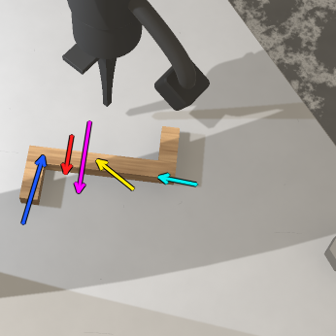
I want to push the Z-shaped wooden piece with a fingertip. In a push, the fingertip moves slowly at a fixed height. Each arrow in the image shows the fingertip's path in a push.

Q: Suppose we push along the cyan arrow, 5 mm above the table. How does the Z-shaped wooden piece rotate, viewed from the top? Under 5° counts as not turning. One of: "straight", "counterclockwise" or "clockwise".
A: straight
